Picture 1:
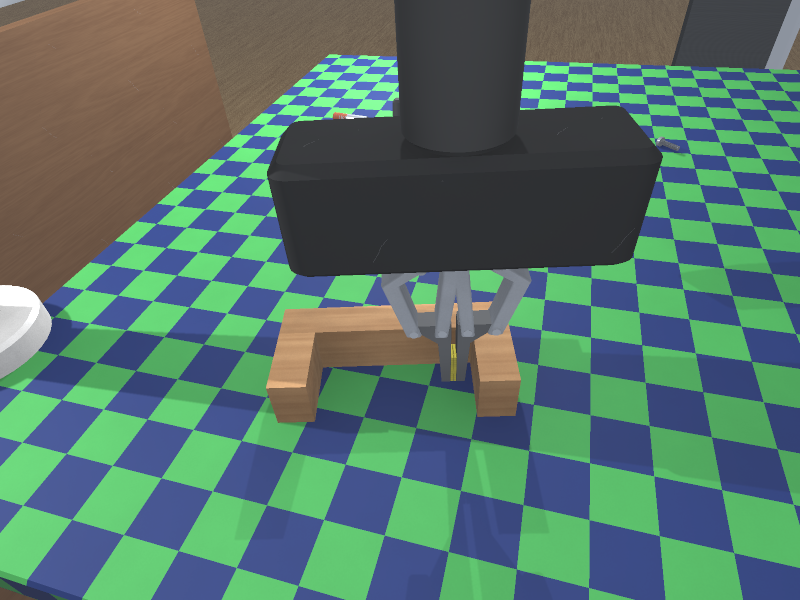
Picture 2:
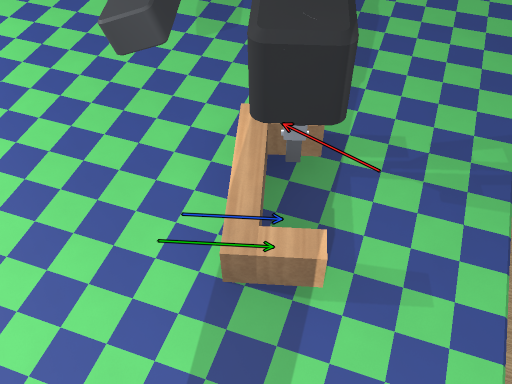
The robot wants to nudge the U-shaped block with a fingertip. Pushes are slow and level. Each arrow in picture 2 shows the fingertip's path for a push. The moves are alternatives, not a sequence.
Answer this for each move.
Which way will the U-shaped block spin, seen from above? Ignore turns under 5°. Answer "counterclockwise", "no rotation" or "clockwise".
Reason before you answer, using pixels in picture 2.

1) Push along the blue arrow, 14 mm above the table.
Center of mass: (265, 185)
Path: (182, 214) to (281, 219)
Looking along the push, its line passes 27 mm right of the center of mass.
Pushing on the right turns it counterclockwise.
Answer: counterclockwise

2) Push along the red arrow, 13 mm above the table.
Center of mass: (265, 185)
Path: (379, 170) to (283, 124)
Looking along the push, its line passes 63 mm right of the center of mass.
Pushing on the right turns it counterclockwise.
Answer: counterclockwise
